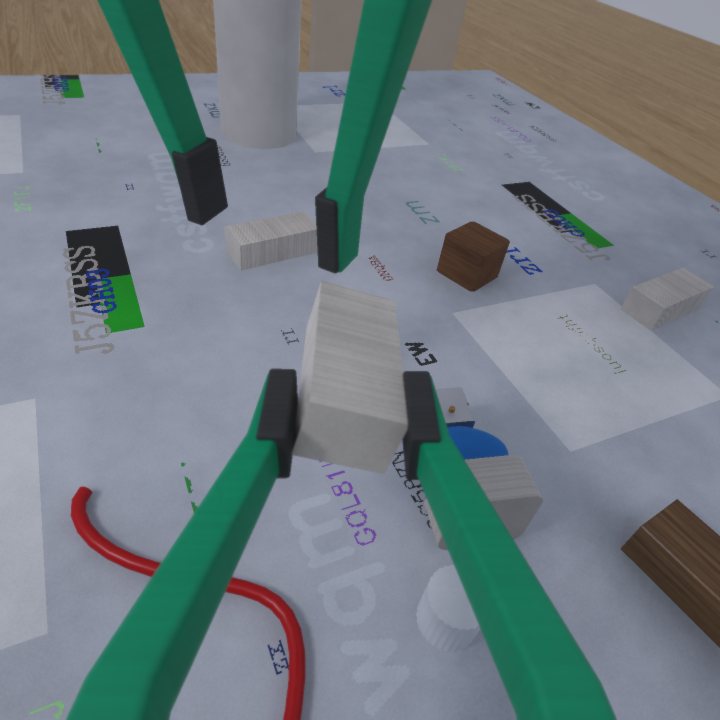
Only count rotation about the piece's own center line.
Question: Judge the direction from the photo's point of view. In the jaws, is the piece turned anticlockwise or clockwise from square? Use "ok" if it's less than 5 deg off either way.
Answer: Clockwise
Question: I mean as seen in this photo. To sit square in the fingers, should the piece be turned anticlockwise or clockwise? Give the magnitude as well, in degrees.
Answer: Anticlockwise, 16 deg
